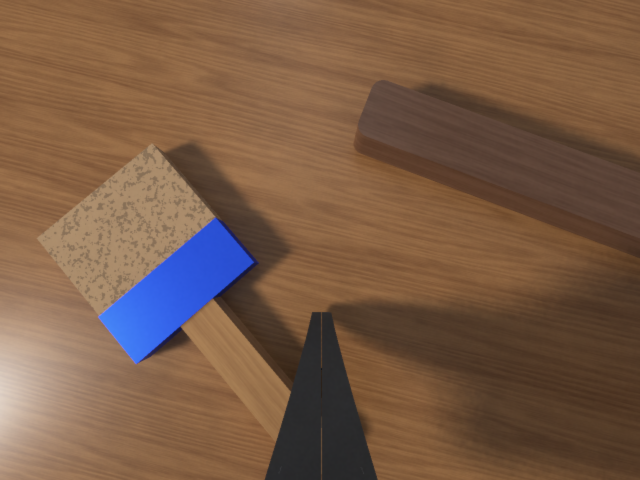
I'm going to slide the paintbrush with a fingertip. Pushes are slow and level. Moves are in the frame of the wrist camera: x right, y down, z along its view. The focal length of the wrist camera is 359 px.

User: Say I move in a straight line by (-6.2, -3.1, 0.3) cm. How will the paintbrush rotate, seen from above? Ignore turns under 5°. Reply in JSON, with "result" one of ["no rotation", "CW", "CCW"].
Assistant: {"result": "CCW"}

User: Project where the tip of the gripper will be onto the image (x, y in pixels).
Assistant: (185, 245)

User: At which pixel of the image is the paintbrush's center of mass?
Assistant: (185, 292)

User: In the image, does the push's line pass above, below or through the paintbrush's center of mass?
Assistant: Above it
